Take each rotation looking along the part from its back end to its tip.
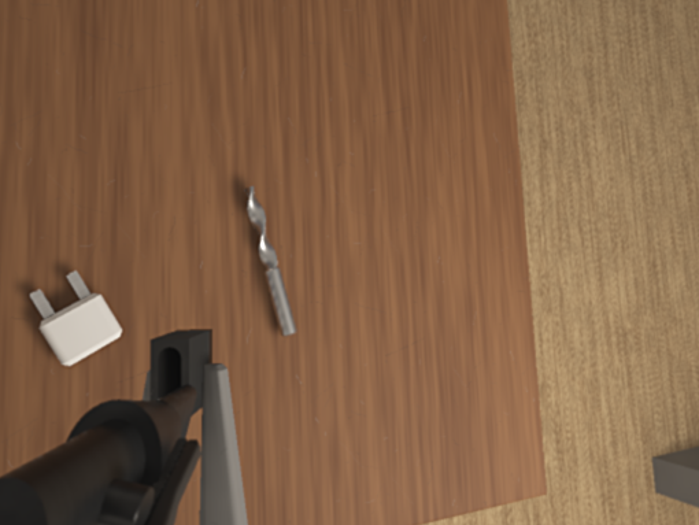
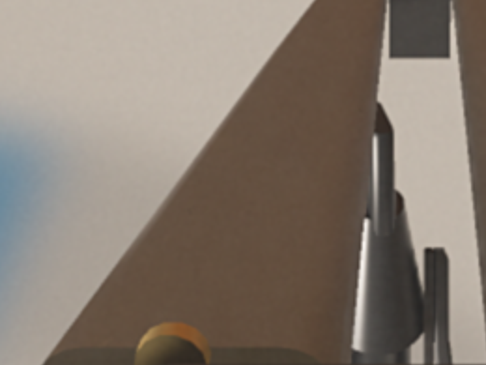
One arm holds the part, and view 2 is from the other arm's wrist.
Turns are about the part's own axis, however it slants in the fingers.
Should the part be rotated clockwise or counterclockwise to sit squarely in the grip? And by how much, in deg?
14° counterclockwise

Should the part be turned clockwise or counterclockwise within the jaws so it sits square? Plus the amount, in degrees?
14° counterclockwise
